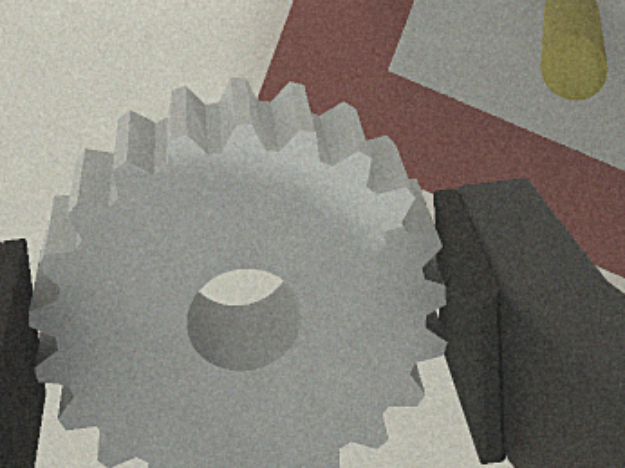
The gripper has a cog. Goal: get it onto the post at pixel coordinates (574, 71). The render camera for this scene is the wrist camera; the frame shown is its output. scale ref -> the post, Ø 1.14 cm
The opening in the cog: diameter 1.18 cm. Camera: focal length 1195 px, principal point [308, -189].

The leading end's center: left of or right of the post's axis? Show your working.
Leading end at [238, 258], post at [574, 71]
Gap along the axis ≈ 82.7 mm
Pushed straight on, it lands at [359, 60]
Its miss has a component of 209.7 px left
Scale that way ≈ 5.78 px/mm
Offset = 209.7 / 5.78 = 36.3 mm
So: Left
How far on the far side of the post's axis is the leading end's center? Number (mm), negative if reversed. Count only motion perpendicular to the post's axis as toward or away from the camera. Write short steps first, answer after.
Leading end at [238, 258], post at [574, 71]
Gap along the axis ≈ 82.7 mm
Pushed straight on, it lands at [359, 60]
Its miss has a component of 54.4 px away from the camera
Scale that way ≈ 5.53 px/mm
Offset = 54.4 / 5.53 = 9.8 mm
So: 9.8
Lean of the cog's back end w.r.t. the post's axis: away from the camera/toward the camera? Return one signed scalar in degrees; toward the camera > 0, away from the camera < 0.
-4
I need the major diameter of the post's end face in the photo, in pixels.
50 px
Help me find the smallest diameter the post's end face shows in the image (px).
47 px
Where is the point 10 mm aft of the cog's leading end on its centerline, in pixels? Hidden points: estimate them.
[243, 313]
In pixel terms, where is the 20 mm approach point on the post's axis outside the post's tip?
[575, 106]
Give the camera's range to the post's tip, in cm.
21.6 cm
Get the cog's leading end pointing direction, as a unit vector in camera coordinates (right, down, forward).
[-0.11, -0.21, 0.97]
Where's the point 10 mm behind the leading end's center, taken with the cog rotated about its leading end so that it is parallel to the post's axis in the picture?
[213, 299]
